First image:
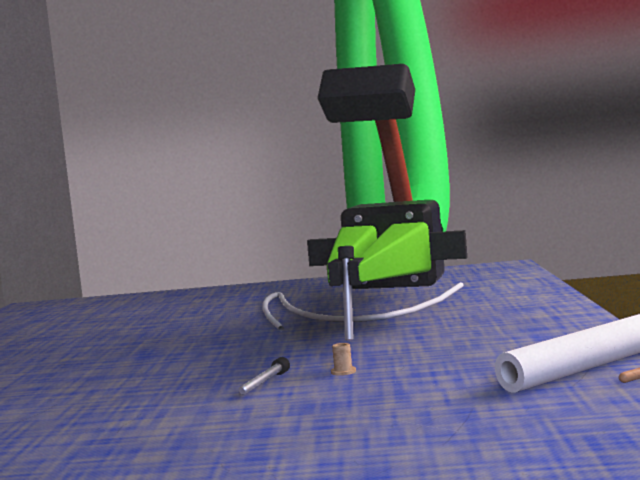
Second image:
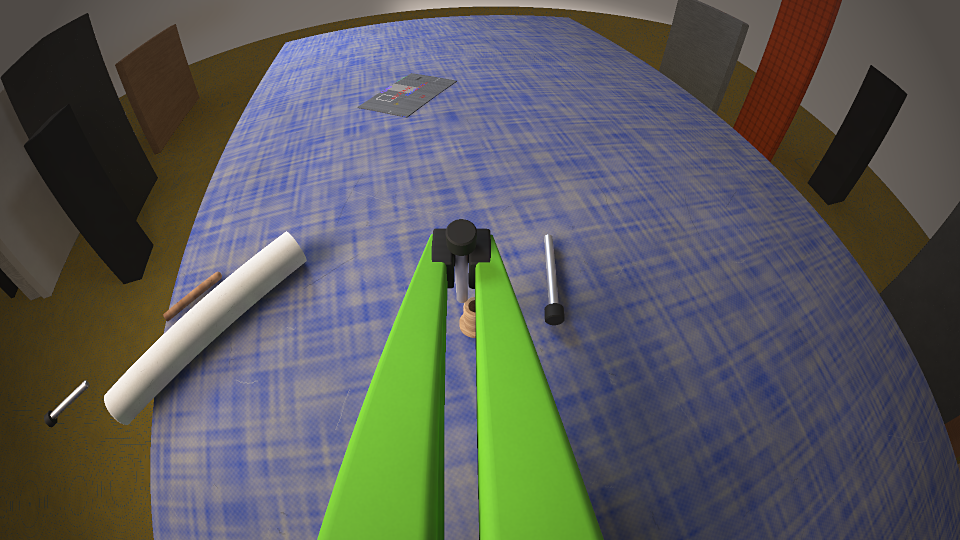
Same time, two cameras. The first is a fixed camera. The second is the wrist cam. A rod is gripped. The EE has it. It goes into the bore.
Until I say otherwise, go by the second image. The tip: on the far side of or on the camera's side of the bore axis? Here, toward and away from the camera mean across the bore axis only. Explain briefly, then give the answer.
The second image: tip at (462, 298), bore at (475, 306)
The first image: tip at (349, 340), bore at (341, 344)
Let g be the gap along the axis, d the offset away from the second image's camera, and s the offset to the right in the second image
s ≈ -5.4 mm
In the second image it looks 2.9 mm out along the axis: 0.53 g + 0.84 d + 0.03 s = 2.9
In the first image it looks 2.1 mm out along the axis: 0.97 g - 0.22 d + 0.07 s = 2.1
Solving: g = 3.0 mm, d = 1.8 mm
Final answer: Far side
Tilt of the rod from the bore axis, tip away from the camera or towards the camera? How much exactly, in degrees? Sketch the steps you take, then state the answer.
Tip at (462, 298)
50 mm back along its center line: (461, 233)
If it were straight, that would be at (461, 206)
The difference has a component of 24.4 px towards the camera
At about 2.37 px/mm, that's 24.4 / 2.37 = 10.3 mm
Its back end leans asin(10.3 / 50) = 12° that way, so its tip points away from the camera
Final answer: Away, 12°
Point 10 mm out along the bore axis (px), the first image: (339, 326)
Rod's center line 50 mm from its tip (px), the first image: (345, 248)
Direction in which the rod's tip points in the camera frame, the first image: [0.03, 1.00, -0.09]
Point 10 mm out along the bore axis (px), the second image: (476, 292)
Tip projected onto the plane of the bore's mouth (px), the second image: (462, 302)
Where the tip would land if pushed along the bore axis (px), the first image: (349, 345)
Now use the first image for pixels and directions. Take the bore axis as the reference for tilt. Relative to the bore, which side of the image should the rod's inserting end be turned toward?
Right
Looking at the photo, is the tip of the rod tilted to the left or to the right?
To the left.
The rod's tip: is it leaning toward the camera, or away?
toward
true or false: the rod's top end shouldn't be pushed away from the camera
true
